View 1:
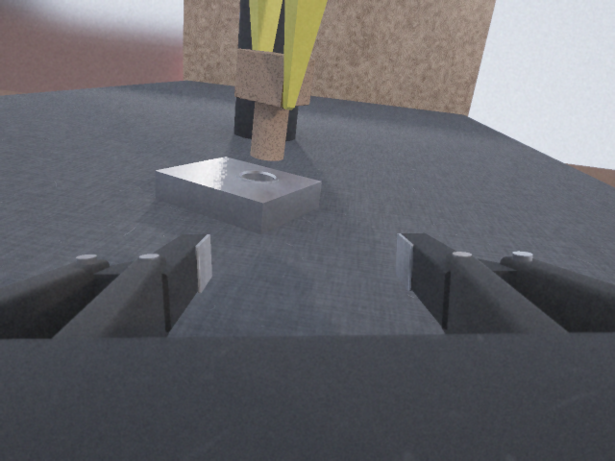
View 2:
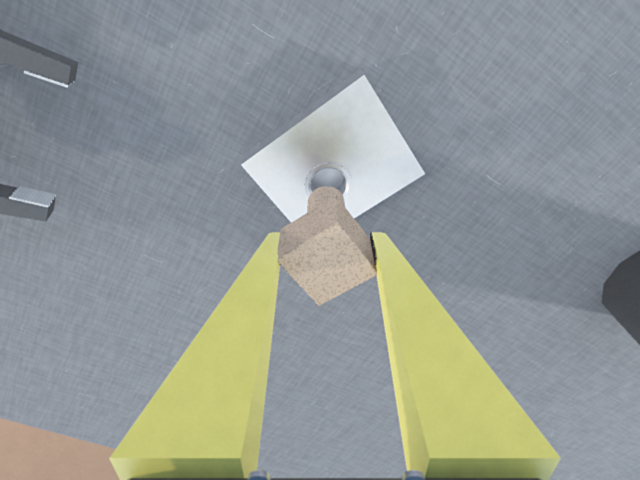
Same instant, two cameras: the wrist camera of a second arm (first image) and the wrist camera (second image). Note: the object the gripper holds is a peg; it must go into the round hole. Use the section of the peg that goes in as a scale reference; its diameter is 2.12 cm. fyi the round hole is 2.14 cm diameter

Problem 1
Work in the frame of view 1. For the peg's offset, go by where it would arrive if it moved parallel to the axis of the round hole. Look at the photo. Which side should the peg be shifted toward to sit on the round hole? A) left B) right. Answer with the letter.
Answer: A

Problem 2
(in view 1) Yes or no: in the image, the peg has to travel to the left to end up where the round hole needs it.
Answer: Yes

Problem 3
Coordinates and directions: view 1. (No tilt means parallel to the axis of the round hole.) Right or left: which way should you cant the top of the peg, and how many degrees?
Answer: Left, 2 degrees

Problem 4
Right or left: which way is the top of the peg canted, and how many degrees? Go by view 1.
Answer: Right, 2 degrees

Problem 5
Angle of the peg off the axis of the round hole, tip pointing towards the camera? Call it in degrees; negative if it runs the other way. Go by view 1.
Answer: -2

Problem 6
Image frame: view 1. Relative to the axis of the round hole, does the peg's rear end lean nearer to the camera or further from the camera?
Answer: Nearer

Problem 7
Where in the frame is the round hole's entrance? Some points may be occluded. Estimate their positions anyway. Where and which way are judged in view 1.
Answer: [257, 175]

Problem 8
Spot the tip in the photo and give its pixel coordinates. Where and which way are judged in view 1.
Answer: [266, 156]

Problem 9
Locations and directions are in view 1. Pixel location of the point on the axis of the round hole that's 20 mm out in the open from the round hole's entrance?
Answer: [260, 145]

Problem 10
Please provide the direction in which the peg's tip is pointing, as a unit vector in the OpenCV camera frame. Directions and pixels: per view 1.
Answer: [-0.14, 0.91, 0.39]

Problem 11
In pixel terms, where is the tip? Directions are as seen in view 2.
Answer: [326, 203]

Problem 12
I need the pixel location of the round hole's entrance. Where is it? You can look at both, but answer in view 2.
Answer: [328, 186]

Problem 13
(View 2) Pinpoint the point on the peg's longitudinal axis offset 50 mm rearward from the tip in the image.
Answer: [327, 253]

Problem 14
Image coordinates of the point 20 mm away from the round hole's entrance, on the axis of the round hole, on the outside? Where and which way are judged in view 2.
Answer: [330, 201]

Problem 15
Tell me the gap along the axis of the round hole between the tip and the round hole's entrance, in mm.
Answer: 13 mm

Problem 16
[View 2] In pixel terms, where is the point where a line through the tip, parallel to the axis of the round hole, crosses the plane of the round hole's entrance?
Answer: [324, 193]

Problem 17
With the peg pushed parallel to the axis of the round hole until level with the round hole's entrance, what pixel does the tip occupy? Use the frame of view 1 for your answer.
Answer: [265, 176]

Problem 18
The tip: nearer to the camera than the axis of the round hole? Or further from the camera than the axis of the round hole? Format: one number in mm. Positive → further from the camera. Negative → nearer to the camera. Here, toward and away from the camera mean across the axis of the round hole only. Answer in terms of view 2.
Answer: 4

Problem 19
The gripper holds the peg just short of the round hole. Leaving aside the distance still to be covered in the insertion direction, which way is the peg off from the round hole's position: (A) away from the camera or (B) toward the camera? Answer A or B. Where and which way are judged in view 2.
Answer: A
